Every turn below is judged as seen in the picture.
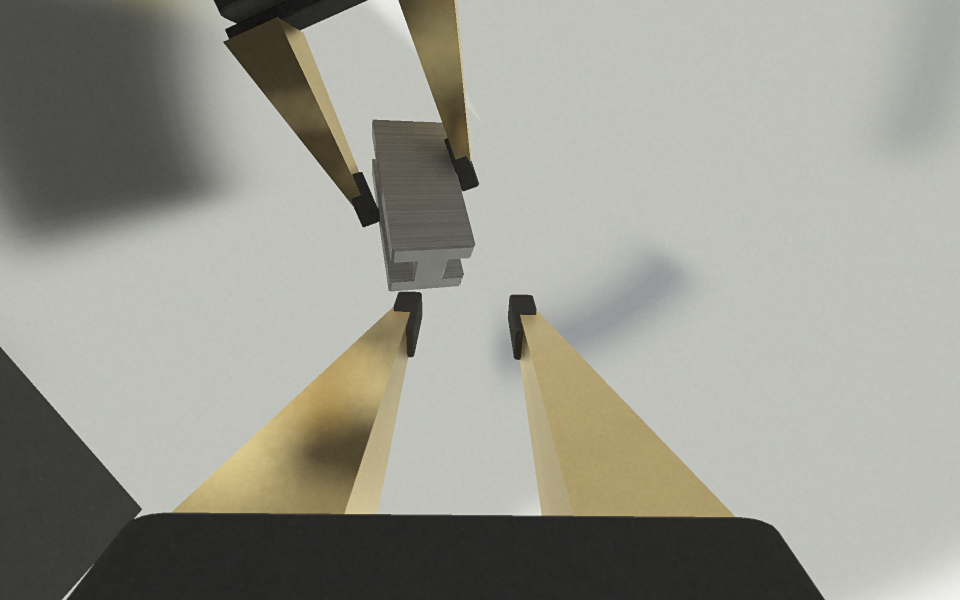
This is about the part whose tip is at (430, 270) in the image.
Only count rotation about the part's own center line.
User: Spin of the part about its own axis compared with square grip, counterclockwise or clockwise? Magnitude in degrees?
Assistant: Clockwise, 28.5°
